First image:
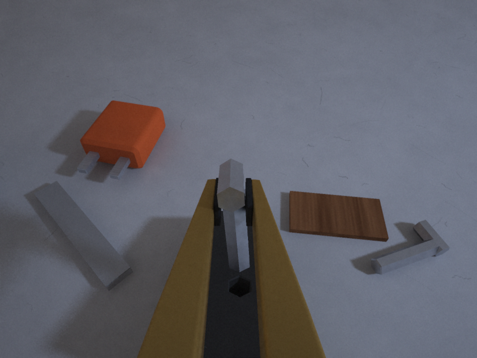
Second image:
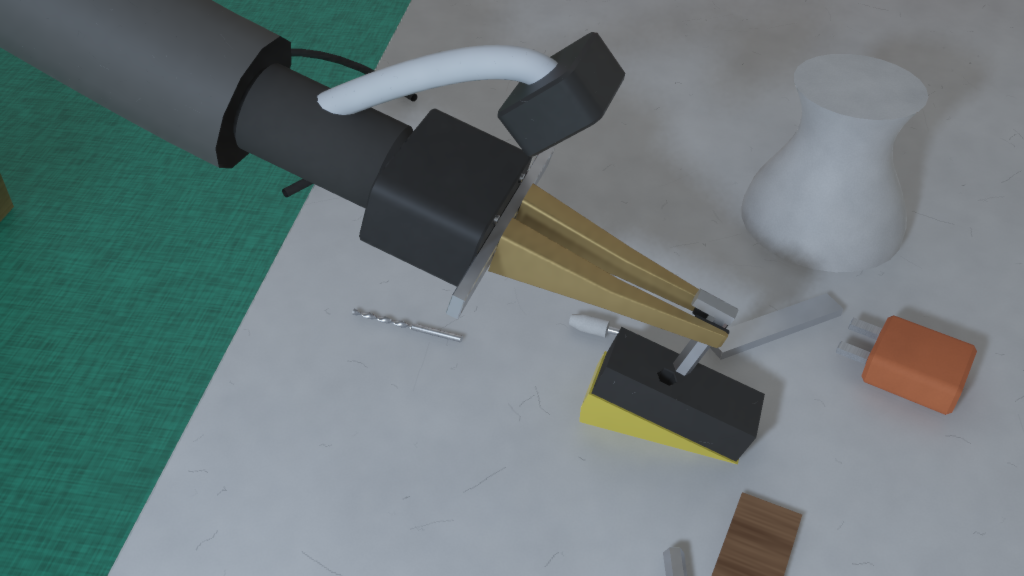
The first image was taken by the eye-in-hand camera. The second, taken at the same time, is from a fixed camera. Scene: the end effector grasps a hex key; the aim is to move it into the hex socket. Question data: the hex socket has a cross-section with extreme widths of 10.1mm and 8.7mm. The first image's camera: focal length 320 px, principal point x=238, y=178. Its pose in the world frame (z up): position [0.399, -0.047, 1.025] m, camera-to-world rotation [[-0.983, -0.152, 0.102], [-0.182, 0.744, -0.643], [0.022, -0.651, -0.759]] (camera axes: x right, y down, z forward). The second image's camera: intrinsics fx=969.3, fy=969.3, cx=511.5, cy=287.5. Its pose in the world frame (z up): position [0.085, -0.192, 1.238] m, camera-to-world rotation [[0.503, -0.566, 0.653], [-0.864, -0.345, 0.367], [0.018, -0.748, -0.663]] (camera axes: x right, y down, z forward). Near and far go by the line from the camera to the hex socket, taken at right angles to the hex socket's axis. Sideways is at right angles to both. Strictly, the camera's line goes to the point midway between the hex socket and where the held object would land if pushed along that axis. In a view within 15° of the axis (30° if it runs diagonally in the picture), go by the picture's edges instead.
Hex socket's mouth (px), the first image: x=239, y=285
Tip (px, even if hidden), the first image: x=239, y=264
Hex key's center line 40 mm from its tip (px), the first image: x=231, y=179
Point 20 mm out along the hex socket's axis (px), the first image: x=240, y=251
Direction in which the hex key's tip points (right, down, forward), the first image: [0.07, 0.87, 0.50]
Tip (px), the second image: x=681, y=368
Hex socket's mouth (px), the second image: x=667, y=376
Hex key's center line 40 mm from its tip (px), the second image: x=722, y=313
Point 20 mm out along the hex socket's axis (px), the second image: x=683, y=351
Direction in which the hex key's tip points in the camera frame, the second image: [-0.36, 0.68, 0.64]
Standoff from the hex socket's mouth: 8.9 mm
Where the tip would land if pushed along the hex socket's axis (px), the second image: x=673, y=379
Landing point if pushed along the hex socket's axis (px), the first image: x=239, y=278
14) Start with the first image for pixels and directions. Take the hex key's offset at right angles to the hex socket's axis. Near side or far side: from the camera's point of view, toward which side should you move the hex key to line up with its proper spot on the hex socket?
Near side
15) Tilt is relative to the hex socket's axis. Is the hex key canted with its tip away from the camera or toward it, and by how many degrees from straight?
Tip toward the camera, 3°
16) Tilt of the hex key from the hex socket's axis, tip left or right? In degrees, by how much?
Right, 5 deg
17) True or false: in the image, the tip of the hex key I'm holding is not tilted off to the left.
True
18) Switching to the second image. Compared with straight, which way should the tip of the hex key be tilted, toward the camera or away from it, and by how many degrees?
Away from the camera, 5°
